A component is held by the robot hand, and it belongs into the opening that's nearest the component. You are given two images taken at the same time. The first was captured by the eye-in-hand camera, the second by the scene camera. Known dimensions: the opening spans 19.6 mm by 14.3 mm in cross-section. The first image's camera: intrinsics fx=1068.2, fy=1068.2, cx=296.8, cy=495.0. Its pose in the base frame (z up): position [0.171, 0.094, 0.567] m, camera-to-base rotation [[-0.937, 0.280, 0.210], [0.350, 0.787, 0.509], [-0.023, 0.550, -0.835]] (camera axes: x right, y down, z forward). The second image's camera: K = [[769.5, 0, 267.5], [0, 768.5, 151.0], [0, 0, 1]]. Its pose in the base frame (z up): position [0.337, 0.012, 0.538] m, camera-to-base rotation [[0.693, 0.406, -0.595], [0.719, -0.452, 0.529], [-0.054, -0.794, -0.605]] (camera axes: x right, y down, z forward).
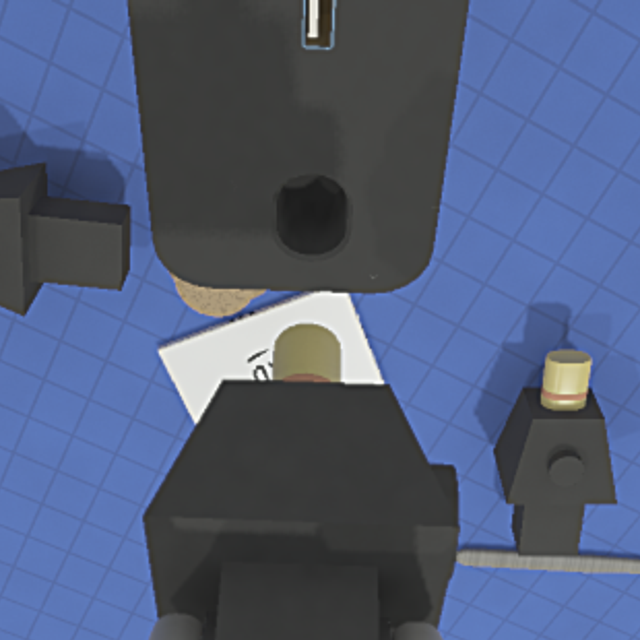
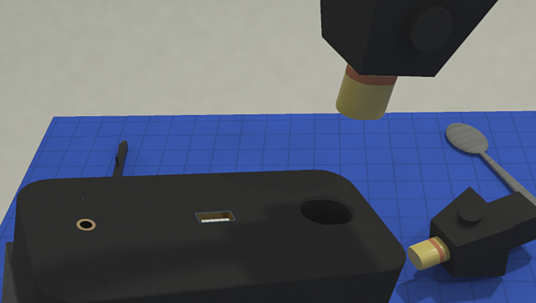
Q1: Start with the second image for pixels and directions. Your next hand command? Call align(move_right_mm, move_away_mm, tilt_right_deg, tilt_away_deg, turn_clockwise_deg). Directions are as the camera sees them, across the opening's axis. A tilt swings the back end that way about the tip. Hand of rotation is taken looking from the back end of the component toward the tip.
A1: align(0.0, 0.0, 0, 0, 0)
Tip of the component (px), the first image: (307, 357)
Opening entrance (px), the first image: (311, 219)
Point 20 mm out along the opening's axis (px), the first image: (309, 283)
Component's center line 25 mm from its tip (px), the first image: (303, 464)
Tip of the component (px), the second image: (359, 110)
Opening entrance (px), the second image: (327, 210)
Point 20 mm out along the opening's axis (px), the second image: (342, 162)
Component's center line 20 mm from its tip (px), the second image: (377, 55)
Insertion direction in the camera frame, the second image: [-0.22, 0.84, 0.50]
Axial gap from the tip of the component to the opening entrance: 40.4 mm
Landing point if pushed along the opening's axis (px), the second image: (327, 210)
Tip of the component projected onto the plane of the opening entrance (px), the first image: (311, 219)
